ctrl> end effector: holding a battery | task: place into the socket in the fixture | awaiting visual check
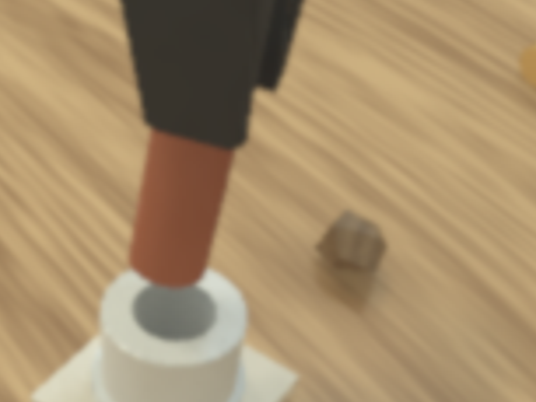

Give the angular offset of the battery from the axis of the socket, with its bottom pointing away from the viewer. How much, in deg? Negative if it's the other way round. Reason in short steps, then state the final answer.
If it were straight, the battery would be seen about 47° from end-on
It's seen about 55° from end-on
Its rear end leans 55 - 47 = 8° away from the viewer, so its bottom points toward the viewer
So: -8

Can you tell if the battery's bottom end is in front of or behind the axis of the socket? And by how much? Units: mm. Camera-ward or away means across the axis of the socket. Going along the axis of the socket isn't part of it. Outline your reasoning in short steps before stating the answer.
Bottom at (166, 265), socket at (174, 309)
Gap along the axis ≈ 10.6 mm
Pushed straight in, it lands at (163, 306)
Its miss has a component of 2.5 px away from the viewer
Scale that way ≈ 3.76 px/mm
Offset = 2.5 / 3.76 = 0.7 mm
So: behind, 0.7 mm

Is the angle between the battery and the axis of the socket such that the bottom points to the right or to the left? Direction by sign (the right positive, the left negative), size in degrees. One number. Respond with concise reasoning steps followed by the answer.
Bottom at (166, 265)
20 mm back along its center line: (186, 170)
If it were straight, that would be at (173, 176)
The difference has a component of 13.0 px to the right
At about 6.06 px/mm, that's 13.0 / 6.06 = 2.1 mm
Its rear end leans asin(2.1 / 20) = 6° that way, so its bottom points to the left
So: -6
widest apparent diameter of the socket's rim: 86 px
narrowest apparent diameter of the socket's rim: 61 px
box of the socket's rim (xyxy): [131, 279, 217, 341]
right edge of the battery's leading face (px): (205, 272)
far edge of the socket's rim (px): (176, 279)
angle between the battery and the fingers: 10°
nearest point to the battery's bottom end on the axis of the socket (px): (178, 268)
